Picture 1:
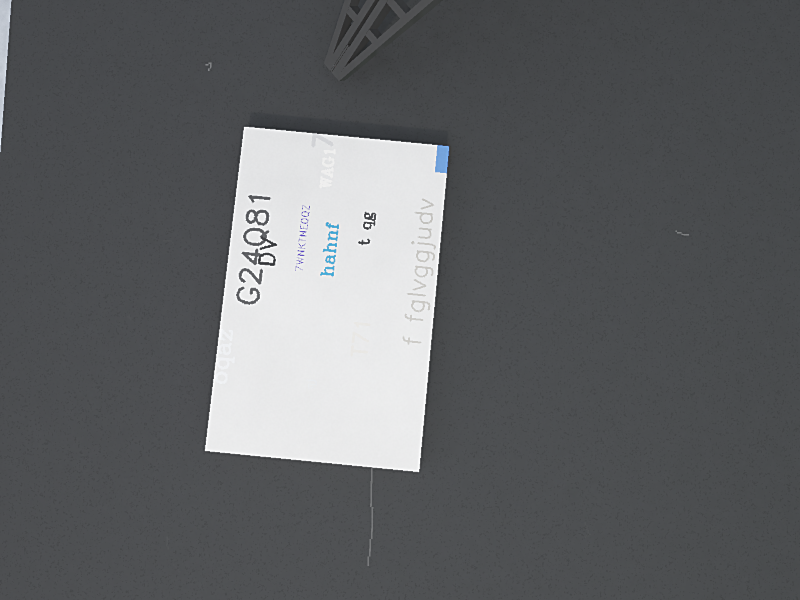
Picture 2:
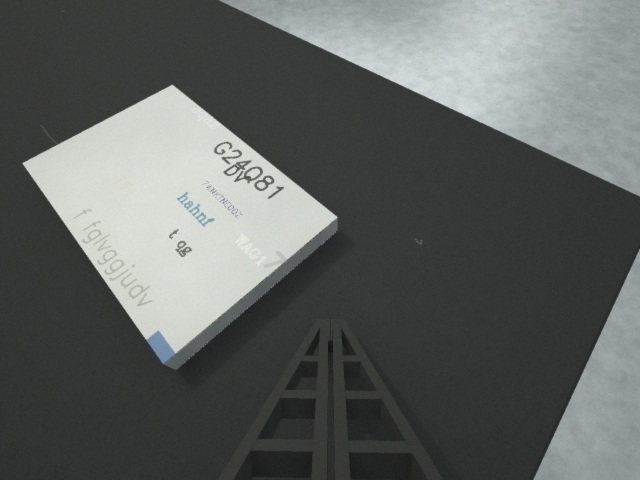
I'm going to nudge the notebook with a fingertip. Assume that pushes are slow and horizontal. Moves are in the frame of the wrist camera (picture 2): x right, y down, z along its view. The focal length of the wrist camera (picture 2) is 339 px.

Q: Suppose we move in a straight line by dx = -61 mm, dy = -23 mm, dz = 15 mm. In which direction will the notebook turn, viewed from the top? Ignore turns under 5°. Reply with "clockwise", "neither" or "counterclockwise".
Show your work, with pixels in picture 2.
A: The push goes from (330, 324) to (200, 268).
In picture 2, it goes mostly left.
The center of mass is at (173, 196).
The push's line passes below the center of mass.
Pushing left, below the center of mass, turns it clockwise.
Answer: clockwise
